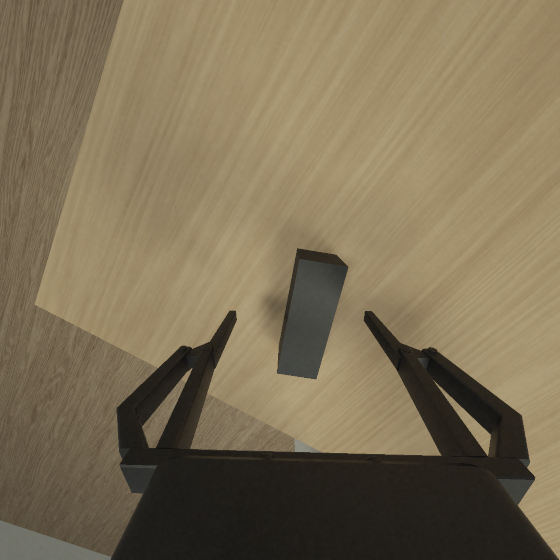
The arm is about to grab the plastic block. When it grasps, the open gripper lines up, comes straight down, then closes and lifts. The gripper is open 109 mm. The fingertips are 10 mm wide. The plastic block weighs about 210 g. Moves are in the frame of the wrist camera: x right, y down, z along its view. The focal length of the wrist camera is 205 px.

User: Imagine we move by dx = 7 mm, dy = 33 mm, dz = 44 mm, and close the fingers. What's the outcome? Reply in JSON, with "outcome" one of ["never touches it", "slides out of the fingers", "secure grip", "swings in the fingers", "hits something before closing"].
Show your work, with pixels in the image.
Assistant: Open fingertips: [251, 339] and [353, 339]
Their height above the table: 28 mm
Way in: clear.
The fingers overlap it by 17 mm from their tips.
Width at the pads: 43 mm
Once gripped, the pads press on it about 10° from head-on.
Weight: about 210 g
Center of mass: [306, 314], 28 mm horizontally from the middle of where it's gripped
The pads can hold that.
Answer: {"outcome": "secure grip"}
